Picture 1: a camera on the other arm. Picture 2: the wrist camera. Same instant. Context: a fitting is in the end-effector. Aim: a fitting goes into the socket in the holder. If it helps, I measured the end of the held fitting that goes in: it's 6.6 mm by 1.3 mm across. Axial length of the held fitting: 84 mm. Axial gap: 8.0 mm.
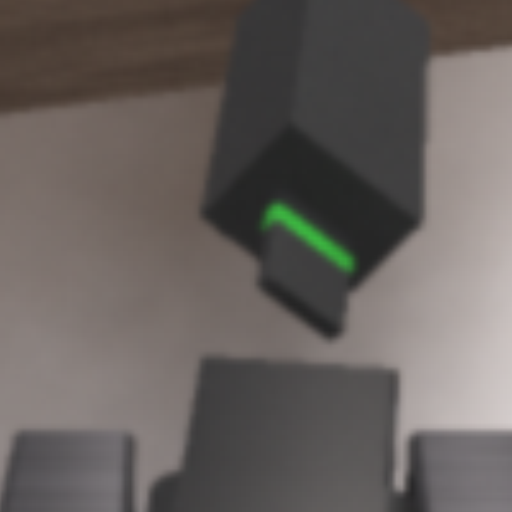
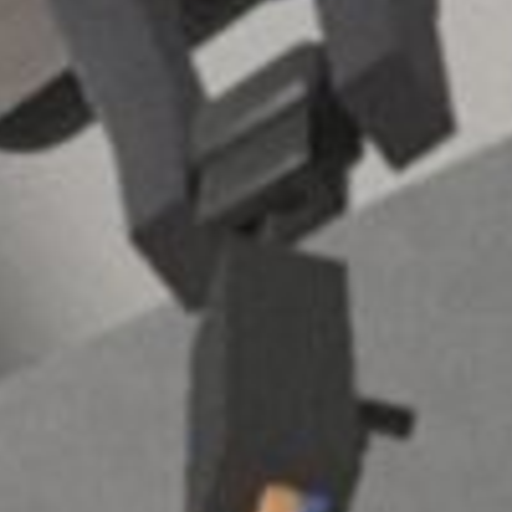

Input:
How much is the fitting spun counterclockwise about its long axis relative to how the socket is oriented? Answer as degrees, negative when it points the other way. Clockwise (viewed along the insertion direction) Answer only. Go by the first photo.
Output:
39

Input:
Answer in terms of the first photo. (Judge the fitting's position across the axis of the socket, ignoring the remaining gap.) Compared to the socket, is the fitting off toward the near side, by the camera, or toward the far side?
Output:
Toward the near side, 1.2 mm.

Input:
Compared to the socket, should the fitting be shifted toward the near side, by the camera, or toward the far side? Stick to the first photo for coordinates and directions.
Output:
Toward the far side, 1.2 mm.

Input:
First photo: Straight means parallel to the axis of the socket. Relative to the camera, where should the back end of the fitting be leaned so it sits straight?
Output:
Toward the camera

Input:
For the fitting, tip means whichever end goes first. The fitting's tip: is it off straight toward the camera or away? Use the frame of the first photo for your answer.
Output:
Toward, by 3°.
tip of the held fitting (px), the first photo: (300, 310)
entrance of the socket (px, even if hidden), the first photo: (299, 403)
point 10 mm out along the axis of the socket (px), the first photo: (311, 307)
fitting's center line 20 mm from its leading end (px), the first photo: (318, 155)
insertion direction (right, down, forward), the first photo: [-0.11, 0.48, -0.87]
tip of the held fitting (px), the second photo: (266, 244)
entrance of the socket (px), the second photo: (272, 218)
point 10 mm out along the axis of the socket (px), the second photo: (268, 269)
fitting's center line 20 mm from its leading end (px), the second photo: (268, 365)
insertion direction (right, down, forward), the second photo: [0.03, -0.48, 0.88]
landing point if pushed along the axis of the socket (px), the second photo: (269, 204)
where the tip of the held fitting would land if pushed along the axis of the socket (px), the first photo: (290, 386)
